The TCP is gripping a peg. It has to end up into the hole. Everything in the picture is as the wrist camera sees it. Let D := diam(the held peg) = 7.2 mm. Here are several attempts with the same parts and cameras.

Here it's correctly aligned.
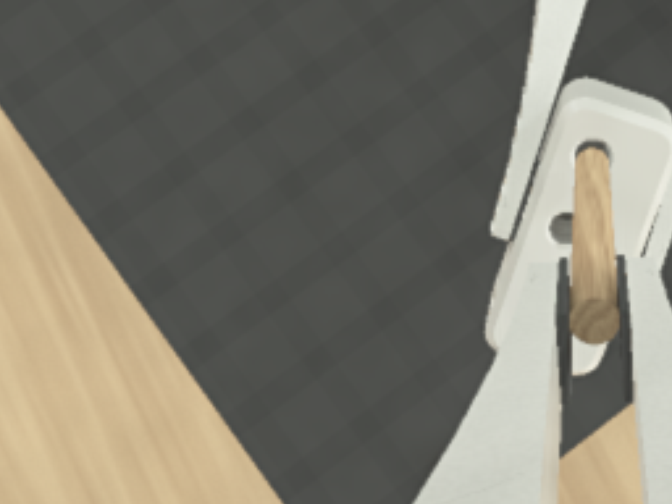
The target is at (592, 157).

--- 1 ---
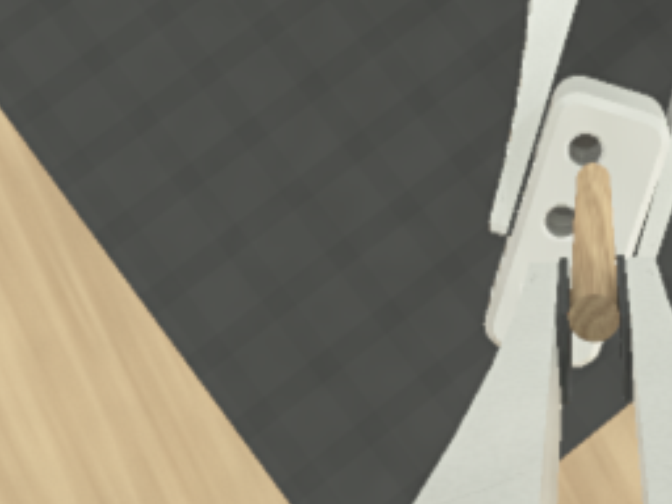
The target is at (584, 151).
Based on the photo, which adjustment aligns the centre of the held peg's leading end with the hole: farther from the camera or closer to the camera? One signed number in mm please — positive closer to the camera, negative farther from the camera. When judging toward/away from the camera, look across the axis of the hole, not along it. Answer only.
3
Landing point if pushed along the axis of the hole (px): (593, 164)

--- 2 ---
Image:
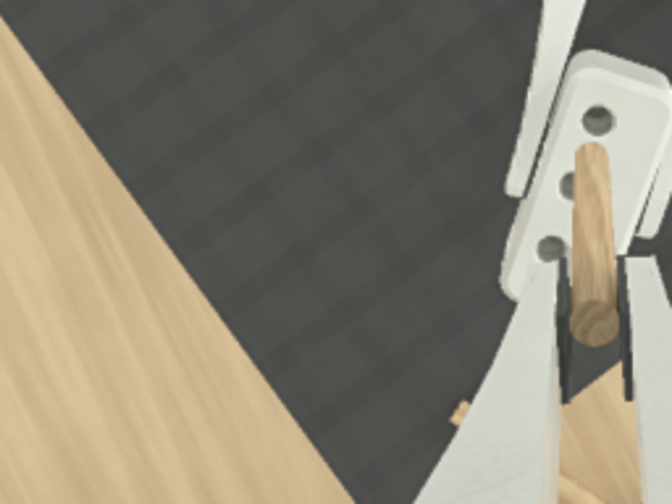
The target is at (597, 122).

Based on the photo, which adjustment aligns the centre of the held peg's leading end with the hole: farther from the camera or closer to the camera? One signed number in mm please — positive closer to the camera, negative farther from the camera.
-1
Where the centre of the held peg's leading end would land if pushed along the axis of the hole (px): (591, 119)

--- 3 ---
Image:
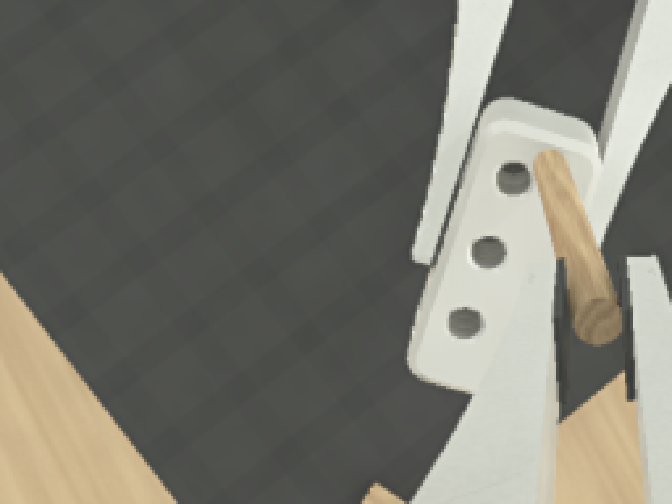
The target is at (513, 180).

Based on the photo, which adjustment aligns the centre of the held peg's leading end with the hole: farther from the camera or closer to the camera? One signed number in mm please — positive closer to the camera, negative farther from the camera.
-4
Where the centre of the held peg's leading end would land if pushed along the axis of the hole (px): (549, 162)

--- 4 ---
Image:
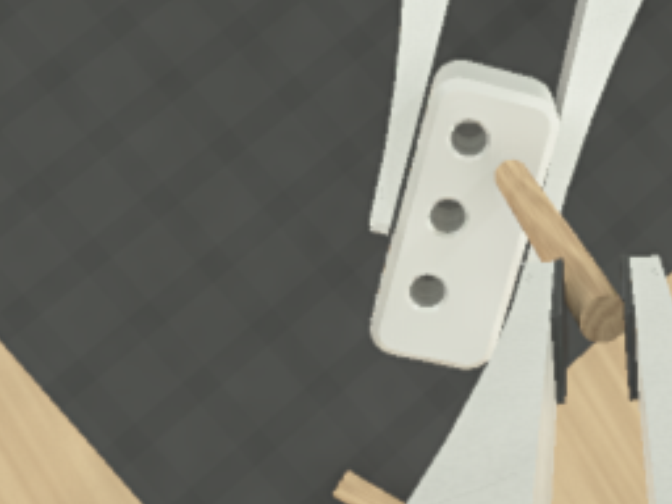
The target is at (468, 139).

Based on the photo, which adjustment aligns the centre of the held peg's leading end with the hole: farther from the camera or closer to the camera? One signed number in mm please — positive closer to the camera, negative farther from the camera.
8
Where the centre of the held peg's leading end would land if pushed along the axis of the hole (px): (511, 173)

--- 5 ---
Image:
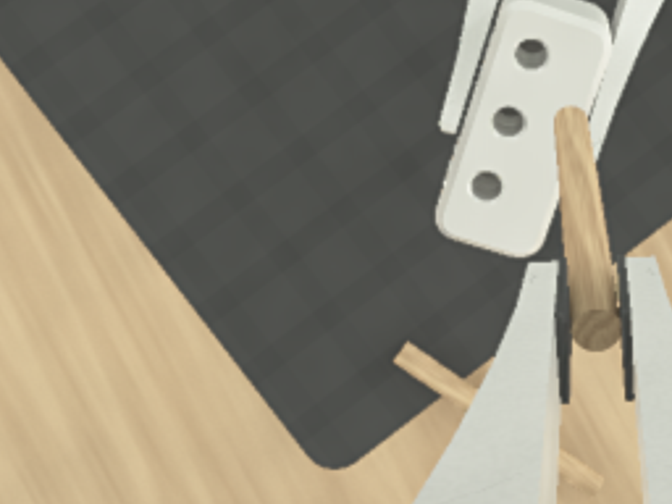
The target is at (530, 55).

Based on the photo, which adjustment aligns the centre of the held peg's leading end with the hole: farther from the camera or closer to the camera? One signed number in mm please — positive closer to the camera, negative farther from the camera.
6
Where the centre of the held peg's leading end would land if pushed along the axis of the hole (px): (569, 80)

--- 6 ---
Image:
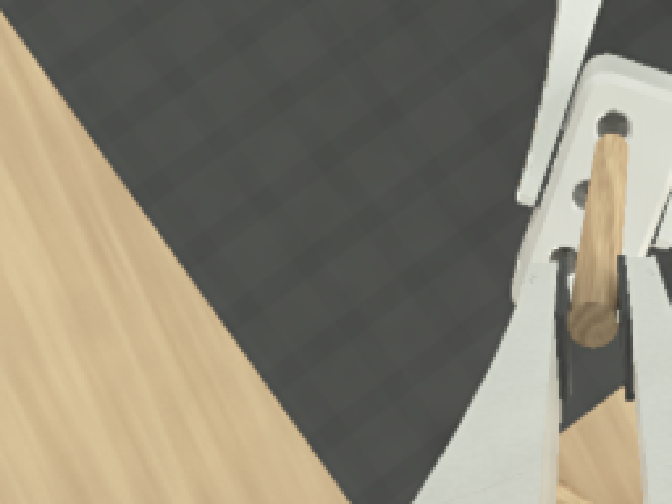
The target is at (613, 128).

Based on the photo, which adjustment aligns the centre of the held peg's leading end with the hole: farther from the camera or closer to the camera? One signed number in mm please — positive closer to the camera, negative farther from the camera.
-1
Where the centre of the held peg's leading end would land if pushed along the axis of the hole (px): (611, 123)

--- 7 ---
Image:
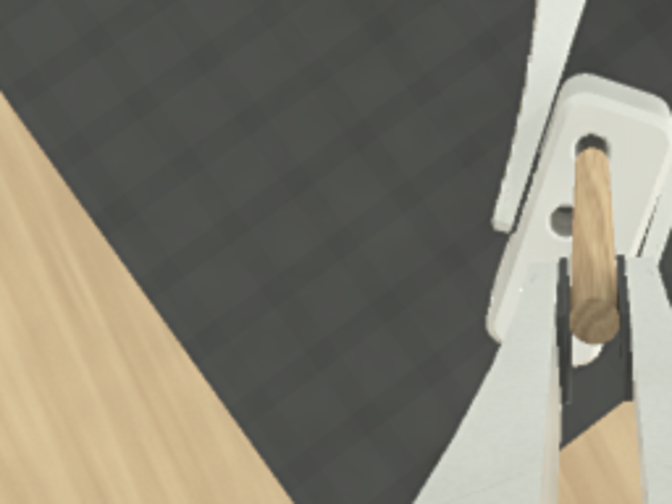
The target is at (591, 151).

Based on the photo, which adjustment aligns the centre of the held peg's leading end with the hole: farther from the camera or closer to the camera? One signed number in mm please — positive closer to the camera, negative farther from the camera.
0
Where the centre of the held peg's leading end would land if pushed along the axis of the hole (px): (591, 151)
